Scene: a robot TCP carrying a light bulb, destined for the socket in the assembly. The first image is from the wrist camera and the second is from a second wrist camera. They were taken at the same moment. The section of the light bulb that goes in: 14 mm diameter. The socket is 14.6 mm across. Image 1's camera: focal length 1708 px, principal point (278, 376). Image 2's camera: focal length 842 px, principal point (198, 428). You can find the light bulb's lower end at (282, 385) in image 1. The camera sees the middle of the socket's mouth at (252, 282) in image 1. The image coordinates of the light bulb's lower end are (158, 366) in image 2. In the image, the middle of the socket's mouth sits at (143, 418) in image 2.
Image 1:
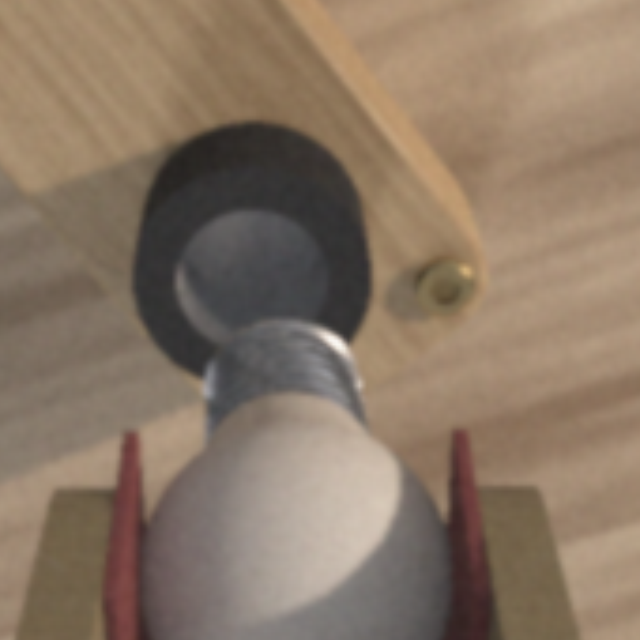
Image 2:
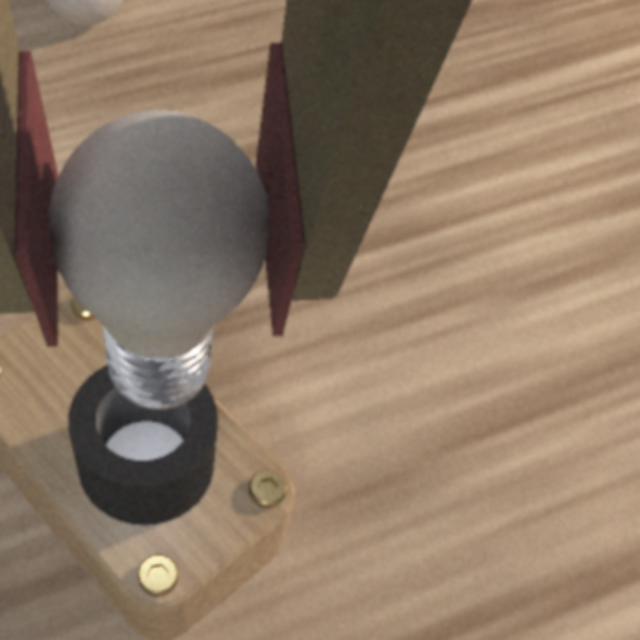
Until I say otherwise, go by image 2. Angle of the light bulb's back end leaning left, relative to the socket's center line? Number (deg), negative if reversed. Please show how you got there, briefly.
Leading end at (158, 366)
30 mm back along its center line: (160, 220)
If it were straight, that would be at (153, 206)
The difference has a component of 5.6 px right
At about 9.66 px/mm, that's 5.6 / 9.66 = 0.6 mm
Its back end leans asin(0.6 / 30) = 1° that way, so its leading end points left
=> -1

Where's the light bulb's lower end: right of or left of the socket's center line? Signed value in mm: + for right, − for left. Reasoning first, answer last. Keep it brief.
Leading end at (158, 366), socket at (143, 418)
Gap along the axis ≈ 18.3 mm
Pushed straight in, it lands at (160, 431)
Its miss has a component of 16.8 px right
Scale that way ≈ 6.47 px/mm
Offset = 16.8 / 6.47 = 2.6 mm
=> 2.6

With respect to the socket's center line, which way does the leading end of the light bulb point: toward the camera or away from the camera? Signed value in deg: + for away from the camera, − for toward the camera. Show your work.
If it were straight, the light bulb would be seen about 34° from end-on
It's seen about 30° from end-on
Its back end leans 34 - 30 = 4° toward the camera, so its leading end points away from the camera
=> 4

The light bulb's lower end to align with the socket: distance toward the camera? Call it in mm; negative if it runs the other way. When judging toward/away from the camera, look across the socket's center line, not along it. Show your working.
Image 2: leading end at (158, 366), socket at (143, 418)
Image 1: leading end at (282, 385), socket at (252, 282)
Let g be the gap along the axis, d the offset away from image 2's camera, and s the offset to the right in image 2
s ≈ 2.6 mm
In image 2 it looks 6.9 mm out along the axis: 0.5 g + 0.87 d - 0.02 s = 6.9
In image 1 it looks 9.1 mm out along the axis: 0.37 g - 0.93 d - 0.03 s = 9.1
Solving: g = 18.4 mm, d = -2.6 mm
=> -2.6
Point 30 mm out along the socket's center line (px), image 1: (252, 419)
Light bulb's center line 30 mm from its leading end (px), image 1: (297, 585)
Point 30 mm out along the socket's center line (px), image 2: (135, 297)
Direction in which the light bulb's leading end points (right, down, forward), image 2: [-0.05, 0.43, 0.90]
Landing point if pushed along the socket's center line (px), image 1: (279, 306)
